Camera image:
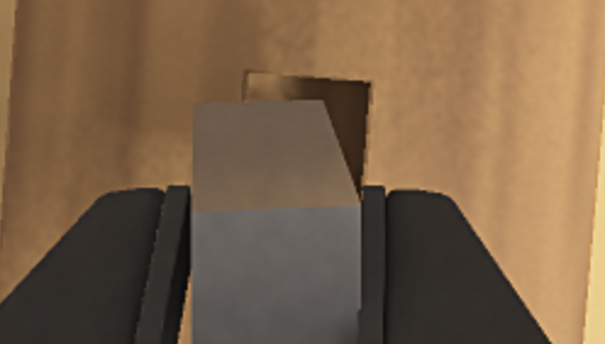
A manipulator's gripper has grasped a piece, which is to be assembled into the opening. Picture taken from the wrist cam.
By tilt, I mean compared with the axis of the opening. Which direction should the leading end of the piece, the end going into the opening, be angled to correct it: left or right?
right

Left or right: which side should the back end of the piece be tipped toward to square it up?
Left

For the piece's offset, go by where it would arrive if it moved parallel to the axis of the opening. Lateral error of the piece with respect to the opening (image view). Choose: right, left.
Left

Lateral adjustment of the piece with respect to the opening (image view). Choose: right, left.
Right

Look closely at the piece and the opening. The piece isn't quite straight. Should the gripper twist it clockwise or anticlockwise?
clockwise

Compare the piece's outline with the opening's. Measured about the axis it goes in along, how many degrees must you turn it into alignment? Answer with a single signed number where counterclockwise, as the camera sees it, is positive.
-4 degrees

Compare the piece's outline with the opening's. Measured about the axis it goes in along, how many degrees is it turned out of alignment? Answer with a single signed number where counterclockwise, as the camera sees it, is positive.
+4 degrees
